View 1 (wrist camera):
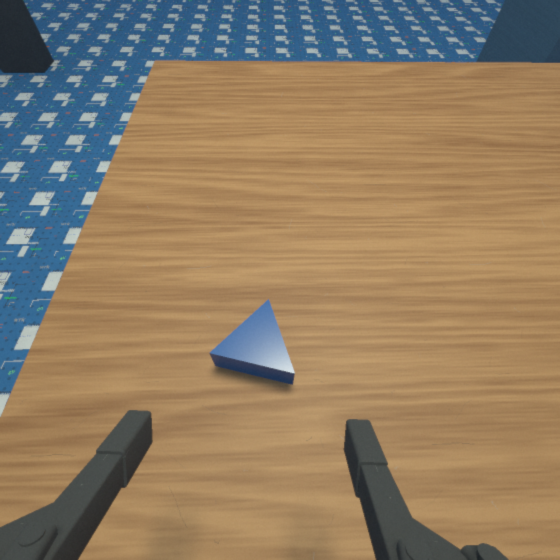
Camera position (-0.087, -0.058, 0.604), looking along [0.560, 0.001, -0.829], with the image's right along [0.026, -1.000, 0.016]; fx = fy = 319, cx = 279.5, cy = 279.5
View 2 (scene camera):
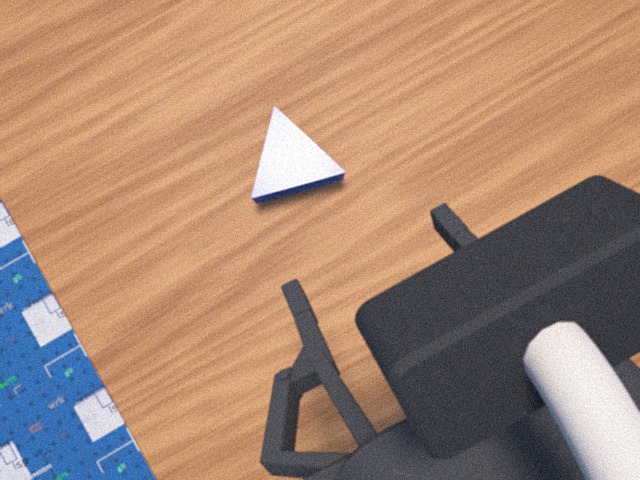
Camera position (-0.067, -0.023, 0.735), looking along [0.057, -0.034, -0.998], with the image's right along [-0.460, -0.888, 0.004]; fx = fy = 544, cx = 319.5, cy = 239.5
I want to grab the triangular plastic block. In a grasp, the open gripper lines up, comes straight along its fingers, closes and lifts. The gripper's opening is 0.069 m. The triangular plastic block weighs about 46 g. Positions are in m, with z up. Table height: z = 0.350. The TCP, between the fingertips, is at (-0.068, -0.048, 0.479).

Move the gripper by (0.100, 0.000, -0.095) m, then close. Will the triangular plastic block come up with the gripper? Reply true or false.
false

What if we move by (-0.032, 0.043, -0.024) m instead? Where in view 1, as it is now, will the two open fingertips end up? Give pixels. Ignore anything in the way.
(34, 529) and (223, 537)

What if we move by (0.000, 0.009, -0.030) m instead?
(153, 438) and (311, 445)

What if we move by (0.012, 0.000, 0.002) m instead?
(159, 391) and (342, 398)

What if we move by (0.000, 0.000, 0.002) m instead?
(150, 425) and (345, 433)
